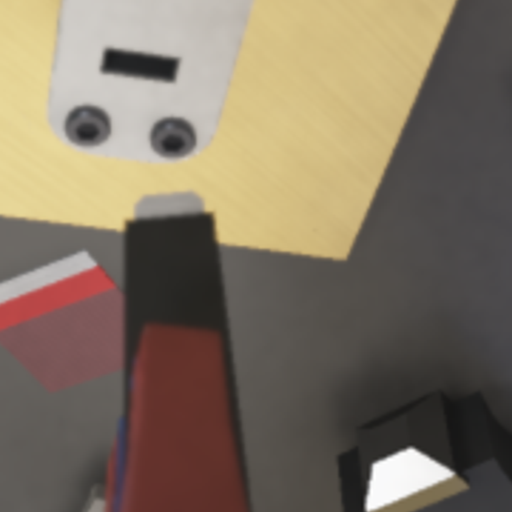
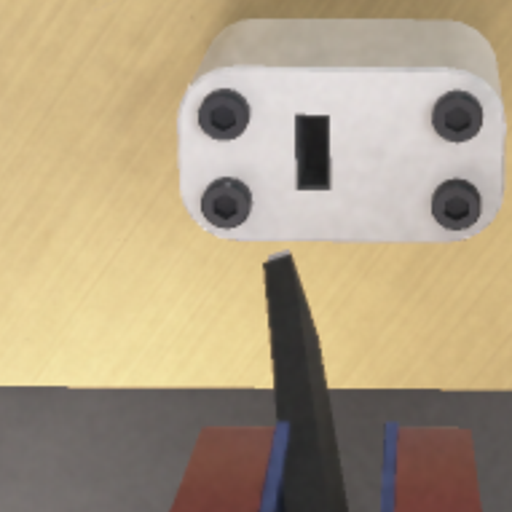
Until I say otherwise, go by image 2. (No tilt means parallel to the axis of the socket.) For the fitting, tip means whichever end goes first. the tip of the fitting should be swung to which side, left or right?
right

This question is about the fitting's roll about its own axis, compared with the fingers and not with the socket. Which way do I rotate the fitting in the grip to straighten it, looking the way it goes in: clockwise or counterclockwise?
clockwise

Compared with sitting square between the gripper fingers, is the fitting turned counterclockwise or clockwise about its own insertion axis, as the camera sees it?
Counterclockwise

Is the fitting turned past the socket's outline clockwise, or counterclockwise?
counterclockwise

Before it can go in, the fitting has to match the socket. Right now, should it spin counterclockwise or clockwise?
clockwise

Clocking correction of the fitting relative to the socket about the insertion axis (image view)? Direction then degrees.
CW 16 deg

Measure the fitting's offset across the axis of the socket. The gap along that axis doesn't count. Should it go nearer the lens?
Yes

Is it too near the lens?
No
